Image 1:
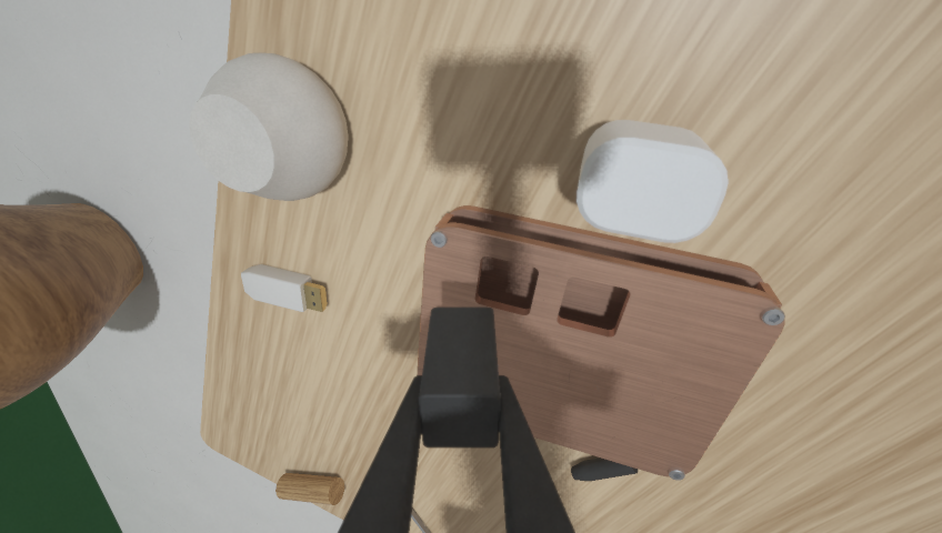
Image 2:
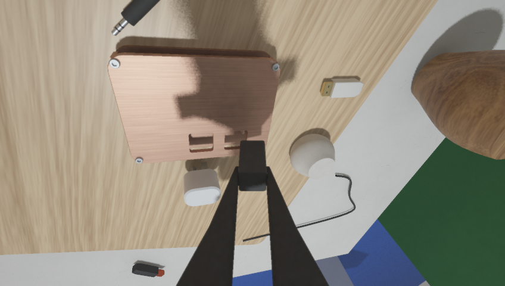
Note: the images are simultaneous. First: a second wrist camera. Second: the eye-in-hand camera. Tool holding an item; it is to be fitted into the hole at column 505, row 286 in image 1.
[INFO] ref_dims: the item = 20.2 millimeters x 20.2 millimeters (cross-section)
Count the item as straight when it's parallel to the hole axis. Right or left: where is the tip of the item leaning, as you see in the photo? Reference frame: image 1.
left

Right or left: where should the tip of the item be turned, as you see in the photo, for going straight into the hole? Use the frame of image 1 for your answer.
right

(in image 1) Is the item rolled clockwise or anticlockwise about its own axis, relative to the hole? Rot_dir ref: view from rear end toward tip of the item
Anticlockwise

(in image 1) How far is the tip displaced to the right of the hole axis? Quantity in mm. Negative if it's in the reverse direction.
-7.7

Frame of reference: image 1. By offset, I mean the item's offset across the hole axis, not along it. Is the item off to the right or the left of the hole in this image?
The left

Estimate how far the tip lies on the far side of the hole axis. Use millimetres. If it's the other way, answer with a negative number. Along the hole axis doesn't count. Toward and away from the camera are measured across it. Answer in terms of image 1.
7.9

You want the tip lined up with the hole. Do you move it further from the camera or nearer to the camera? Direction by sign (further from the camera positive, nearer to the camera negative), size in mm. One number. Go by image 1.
-7.9

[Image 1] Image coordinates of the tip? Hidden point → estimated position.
x=462, y=331

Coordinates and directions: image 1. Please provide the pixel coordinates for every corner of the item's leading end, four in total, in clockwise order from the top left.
x=432, y=307, x=492, y=307, x=490, y=353, x=434, y=353

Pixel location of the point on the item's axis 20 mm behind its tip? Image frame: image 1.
x=461, y=375

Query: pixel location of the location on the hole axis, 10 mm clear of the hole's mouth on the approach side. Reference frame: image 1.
x=500, y=301

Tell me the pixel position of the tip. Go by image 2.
x=252, y=149

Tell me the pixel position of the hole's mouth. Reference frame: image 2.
x=235, y=140

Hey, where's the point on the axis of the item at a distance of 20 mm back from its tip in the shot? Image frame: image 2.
x=252, y=165

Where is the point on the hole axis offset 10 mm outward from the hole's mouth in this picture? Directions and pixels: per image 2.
x=238, y=147

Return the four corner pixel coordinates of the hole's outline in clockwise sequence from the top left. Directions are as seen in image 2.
x=224, y=131, x=248, y=130, x=245, y=148, x=224, y=150

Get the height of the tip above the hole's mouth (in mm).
22.7 mm

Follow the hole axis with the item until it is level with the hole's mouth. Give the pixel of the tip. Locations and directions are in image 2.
x=246, y=134

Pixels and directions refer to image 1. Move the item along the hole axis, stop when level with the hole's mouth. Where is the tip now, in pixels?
x=479, y=294

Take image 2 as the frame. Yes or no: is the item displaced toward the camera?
Yes

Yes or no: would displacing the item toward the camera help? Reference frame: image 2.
No

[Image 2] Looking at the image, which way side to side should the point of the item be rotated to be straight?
Left

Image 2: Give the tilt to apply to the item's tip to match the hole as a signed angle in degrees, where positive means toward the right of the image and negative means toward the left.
-14.4°
